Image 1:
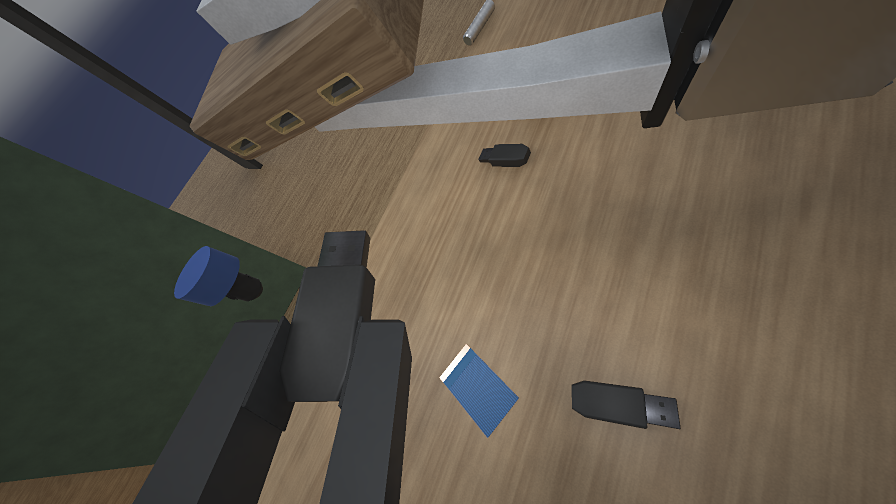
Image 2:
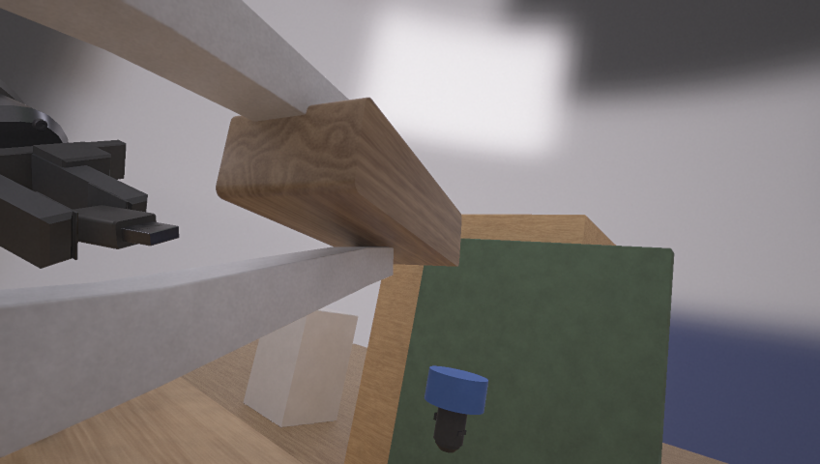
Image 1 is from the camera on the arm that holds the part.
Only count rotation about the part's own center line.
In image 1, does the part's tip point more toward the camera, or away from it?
away
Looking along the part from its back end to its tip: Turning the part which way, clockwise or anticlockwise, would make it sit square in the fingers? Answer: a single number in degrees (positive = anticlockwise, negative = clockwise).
-4.2
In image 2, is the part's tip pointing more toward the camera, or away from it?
toward
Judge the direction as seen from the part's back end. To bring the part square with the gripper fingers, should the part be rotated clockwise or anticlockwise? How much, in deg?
clockwise, 4.2°
